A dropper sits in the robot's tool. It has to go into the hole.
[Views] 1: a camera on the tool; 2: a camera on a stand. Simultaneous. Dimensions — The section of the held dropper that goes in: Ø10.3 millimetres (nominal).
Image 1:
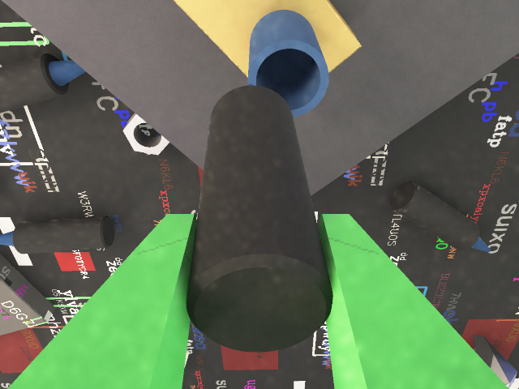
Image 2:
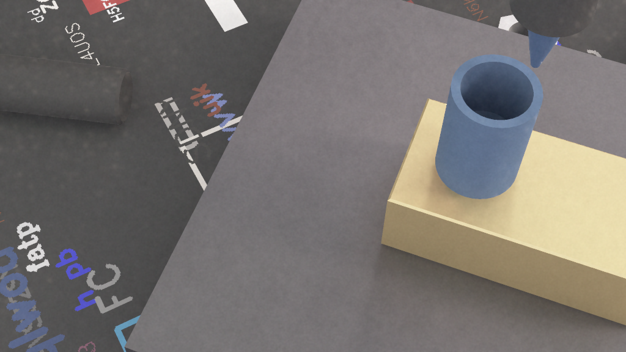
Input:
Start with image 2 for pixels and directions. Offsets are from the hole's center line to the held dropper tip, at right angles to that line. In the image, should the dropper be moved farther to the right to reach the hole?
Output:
No
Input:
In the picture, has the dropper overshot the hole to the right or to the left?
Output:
It has overshot to the right.
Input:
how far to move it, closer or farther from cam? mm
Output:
closer, 7.3 mm
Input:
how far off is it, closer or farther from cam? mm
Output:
farther, 7.3 mm
